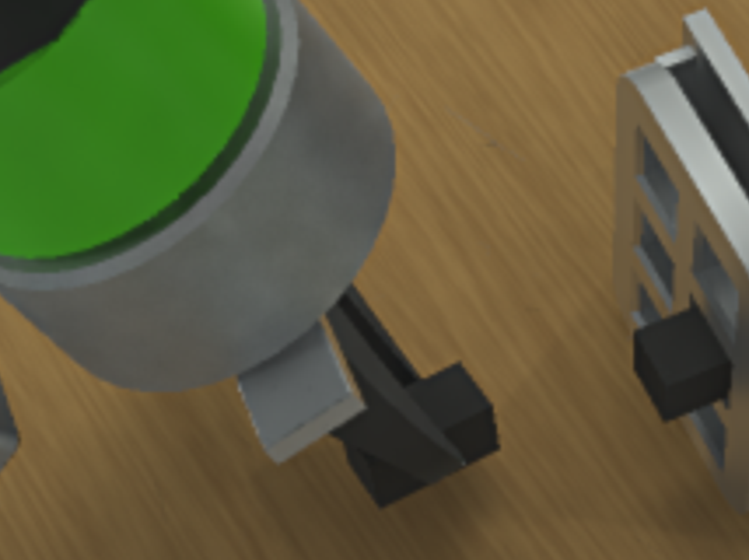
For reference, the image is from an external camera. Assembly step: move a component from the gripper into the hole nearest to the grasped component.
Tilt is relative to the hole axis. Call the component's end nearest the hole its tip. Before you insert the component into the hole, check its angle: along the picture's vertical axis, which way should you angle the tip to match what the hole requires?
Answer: Down
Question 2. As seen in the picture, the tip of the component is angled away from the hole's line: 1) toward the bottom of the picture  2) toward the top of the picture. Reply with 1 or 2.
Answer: 2
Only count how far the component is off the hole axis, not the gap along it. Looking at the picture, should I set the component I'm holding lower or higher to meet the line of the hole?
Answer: higher
